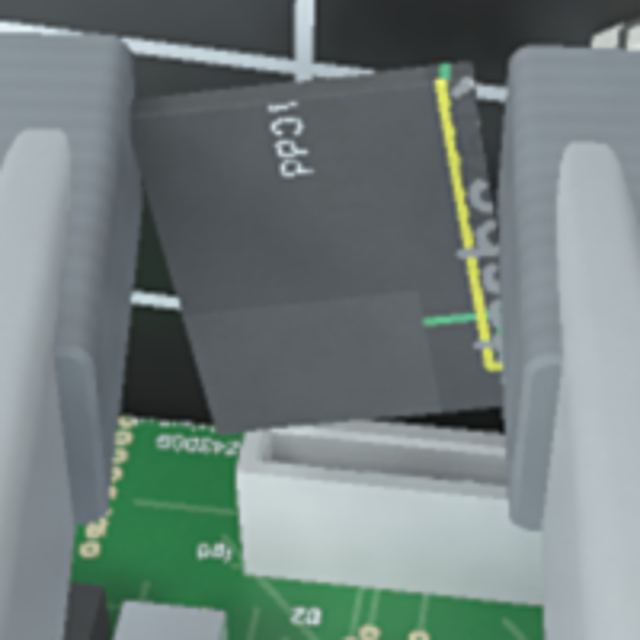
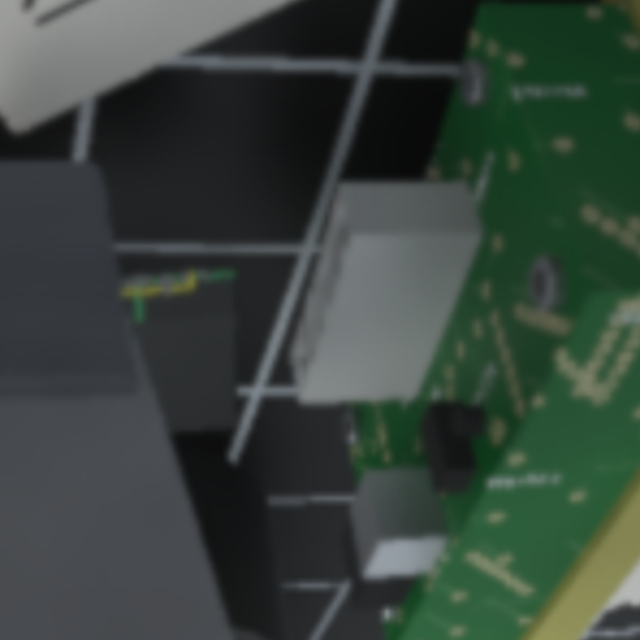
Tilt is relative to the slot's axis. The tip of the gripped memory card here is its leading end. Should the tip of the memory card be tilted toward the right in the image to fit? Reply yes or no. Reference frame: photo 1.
no
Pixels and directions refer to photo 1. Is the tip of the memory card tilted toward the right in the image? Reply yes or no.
yes
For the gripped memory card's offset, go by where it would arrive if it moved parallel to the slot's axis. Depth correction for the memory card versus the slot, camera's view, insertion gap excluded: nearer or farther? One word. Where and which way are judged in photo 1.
farther
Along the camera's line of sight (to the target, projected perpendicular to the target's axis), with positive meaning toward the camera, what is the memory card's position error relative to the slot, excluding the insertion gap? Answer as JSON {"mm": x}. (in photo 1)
{"mm": 2.6}
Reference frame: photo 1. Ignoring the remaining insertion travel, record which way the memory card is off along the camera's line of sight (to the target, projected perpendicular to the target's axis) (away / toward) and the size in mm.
Toward, 2.6 mm
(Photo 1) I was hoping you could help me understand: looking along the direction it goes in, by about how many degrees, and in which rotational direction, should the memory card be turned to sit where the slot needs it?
8° clockwise
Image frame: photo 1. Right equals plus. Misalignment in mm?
-3.6 mm
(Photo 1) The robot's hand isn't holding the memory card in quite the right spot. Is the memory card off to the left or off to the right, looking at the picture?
It's off to the left.
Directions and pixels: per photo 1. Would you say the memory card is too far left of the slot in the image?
Yes
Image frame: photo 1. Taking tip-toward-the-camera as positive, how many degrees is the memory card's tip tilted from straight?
4 degrees
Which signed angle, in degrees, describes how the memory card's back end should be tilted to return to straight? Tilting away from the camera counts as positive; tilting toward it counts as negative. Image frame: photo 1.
-4°
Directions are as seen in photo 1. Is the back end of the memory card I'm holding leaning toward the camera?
No.
